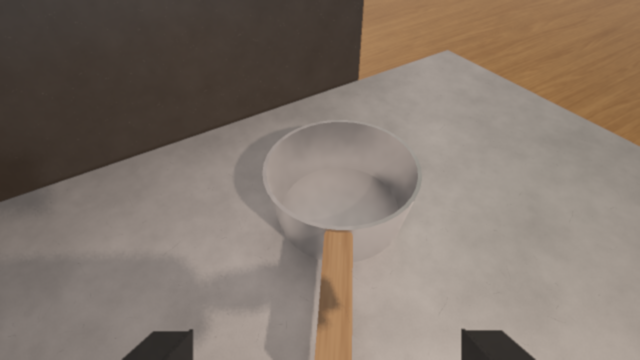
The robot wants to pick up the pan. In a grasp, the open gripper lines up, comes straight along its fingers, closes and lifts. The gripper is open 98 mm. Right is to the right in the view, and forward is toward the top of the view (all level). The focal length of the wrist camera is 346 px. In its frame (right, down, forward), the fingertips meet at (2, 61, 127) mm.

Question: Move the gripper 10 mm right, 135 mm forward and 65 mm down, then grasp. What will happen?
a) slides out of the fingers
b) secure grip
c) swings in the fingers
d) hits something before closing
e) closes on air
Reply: e
